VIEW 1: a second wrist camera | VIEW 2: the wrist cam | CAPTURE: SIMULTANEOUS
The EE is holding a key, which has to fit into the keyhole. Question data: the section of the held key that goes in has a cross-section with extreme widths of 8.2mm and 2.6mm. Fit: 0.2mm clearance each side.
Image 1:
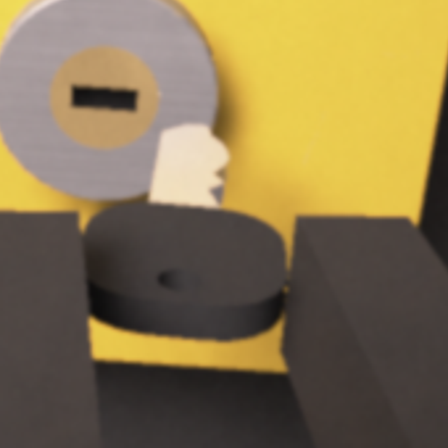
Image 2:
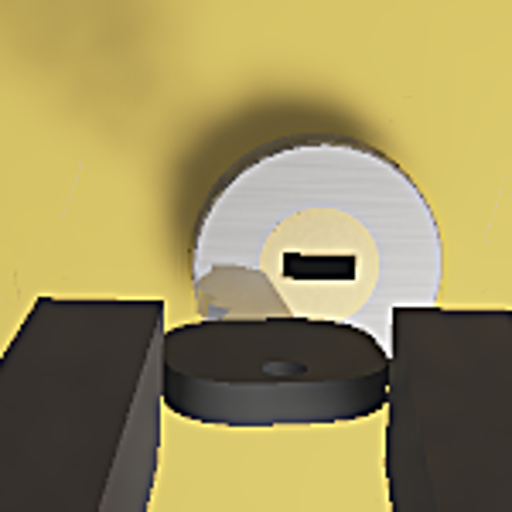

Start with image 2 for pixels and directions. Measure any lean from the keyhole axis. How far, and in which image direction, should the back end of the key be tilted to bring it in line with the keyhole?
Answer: 5° to the left

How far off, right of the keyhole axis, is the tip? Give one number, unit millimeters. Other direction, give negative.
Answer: -12

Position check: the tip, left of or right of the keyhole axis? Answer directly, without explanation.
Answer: left

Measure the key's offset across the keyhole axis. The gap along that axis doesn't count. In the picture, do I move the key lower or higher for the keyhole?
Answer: Move it lower in the picture.

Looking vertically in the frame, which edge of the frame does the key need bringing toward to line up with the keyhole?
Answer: The bottom edge
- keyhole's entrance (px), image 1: (104, 98)
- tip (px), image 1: (196, 135)
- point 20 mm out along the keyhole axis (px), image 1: (99, 159)
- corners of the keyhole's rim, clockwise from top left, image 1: (71, 84), (138, 89), (136, 111), (70, 107)
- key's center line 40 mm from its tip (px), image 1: (177, 302)
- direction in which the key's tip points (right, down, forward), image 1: [0.10, -0.35, 0.93]
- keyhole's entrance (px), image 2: (319, 266)
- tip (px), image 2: (223, 276)
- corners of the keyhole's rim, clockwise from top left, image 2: (283, 252), (356, 255), (354, 280), (281, 278)
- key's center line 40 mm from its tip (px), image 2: (285, 391)
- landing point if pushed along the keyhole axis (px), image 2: (220, 257)
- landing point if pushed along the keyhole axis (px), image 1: (193, 110)

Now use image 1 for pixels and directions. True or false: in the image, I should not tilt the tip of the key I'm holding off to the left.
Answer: False

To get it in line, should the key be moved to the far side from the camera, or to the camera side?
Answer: To the camera side, 2 mm.

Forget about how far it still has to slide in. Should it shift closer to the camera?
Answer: Yes

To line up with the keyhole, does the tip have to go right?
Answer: no
